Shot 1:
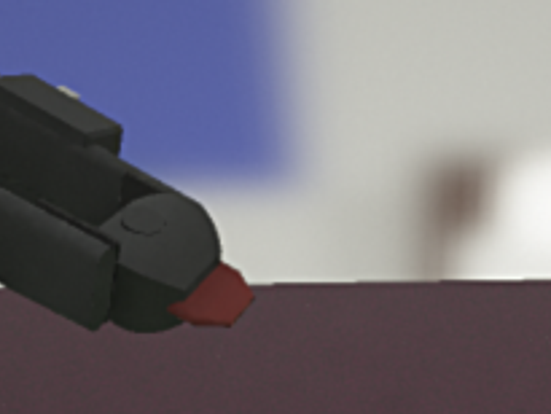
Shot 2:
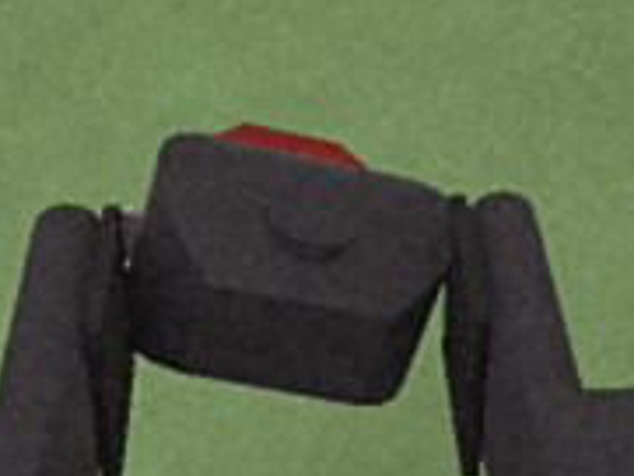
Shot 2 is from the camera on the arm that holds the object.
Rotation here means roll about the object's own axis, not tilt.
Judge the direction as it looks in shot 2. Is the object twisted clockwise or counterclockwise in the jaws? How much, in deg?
Clockwise, 15.4°

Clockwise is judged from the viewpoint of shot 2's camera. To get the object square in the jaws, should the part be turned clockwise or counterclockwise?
Counterclockwise
